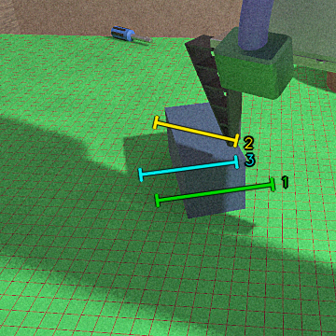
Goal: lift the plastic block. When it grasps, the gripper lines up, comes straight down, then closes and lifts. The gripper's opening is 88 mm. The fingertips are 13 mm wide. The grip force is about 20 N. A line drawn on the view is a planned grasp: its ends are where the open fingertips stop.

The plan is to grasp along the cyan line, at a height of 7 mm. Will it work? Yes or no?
Yes
